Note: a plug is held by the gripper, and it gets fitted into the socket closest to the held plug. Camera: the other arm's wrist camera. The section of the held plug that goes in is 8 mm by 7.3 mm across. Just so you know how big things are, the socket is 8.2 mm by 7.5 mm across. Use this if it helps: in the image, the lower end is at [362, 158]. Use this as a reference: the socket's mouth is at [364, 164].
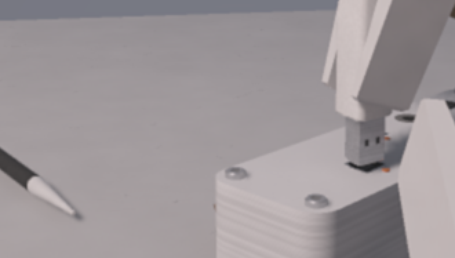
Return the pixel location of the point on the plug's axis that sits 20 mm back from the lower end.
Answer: [364, 82]
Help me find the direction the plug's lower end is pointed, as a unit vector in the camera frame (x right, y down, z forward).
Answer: [0.02, 0.95, 0.30]
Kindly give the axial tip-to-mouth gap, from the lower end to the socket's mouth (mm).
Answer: 3
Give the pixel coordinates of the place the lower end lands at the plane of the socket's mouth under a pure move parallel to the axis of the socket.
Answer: [361, 169]
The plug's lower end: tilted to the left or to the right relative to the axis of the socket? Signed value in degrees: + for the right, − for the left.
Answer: +1
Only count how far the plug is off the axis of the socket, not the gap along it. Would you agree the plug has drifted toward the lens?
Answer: Yes
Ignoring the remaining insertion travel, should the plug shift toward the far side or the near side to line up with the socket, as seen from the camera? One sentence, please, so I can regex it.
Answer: It should shift toward the far side.
